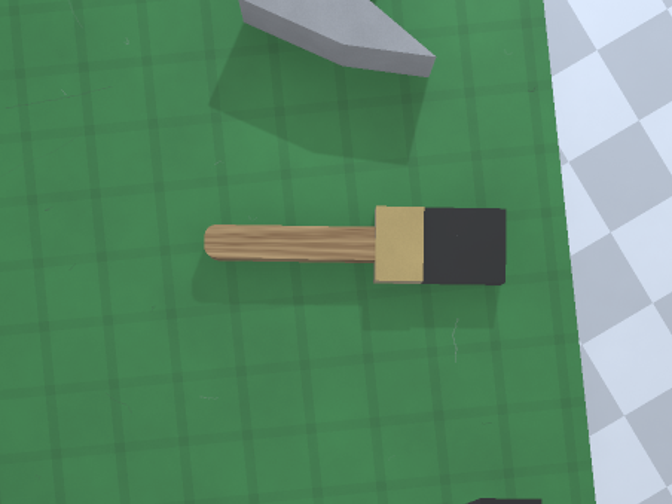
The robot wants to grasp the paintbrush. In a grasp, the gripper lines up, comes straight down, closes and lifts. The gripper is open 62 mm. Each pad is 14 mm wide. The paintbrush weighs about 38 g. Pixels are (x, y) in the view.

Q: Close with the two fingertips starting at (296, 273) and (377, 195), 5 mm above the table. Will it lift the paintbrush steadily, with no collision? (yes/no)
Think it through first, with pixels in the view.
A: Way in: clear.
The fingers overlap it by 8 mm from their tips.
Width at the pads: 52 mm
Once gripped, the pads press on it head-on.
Weight: about 38 g
Center of mass: (379, 245), 26 mm horizontally from the middle of where it's gripped
The pads can hold that.
Answer: yes
